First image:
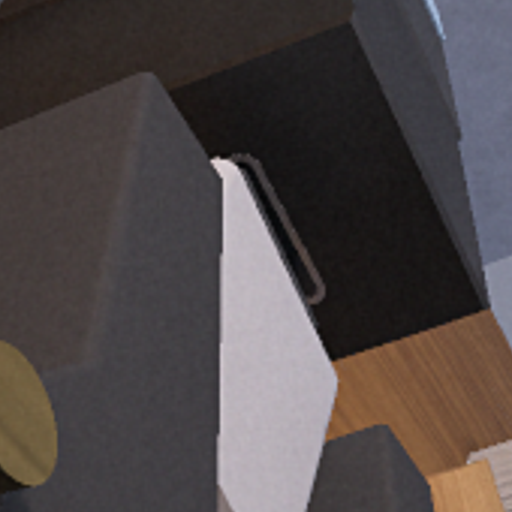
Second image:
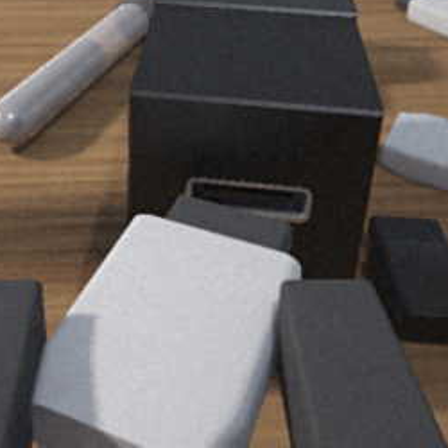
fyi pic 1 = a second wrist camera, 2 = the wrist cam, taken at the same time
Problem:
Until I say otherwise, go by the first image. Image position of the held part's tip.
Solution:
[260, 256]

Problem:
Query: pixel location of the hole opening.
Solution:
[261, 237]

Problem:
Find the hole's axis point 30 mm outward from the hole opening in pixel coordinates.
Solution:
[245, 481]

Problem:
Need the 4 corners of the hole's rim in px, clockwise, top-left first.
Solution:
[198, 175], [247, 157], [321, 294], [274, 310]

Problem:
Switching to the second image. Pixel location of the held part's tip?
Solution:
[234, 220]

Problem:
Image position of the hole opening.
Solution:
[247, 200]

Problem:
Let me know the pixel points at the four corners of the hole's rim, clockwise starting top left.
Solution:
[191, 181], [308, 192], [304, 219], [189, 208]

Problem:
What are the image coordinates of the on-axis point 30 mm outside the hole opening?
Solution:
[245, 382]

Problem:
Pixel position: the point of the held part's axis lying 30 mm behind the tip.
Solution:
[139, 403]

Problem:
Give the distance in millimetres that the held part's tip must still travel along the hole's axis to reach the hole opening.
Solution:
5.6 mm

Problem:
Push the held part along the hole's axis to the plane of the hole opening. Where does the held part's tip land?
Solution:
[235, 194]

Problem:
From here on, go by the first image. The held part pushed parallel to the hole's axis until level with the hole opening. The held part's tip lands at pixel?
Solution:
[262, 218]

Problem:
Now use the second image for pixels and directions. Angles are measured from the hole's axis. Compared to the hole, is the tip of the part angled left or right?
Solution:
Right.

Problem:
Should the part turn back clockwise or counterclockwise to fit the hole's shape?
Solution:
clockwise

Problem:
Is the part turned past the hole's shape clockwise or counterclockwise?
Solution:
counterclockwise

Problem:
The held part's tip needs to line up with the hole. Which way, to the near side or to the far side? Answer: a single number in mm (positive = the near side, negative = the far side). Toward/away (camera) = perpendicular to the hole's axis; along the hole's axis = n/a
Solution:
-1.0

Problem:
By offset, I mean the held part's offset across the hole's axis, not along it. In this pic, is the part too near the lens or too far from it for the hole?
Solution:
Too near

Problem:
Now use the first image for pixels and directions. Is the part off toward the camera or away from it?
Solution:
toward

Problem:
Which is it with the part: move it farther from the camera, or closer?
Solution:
Move it farther from the camera, 2.0 mm.
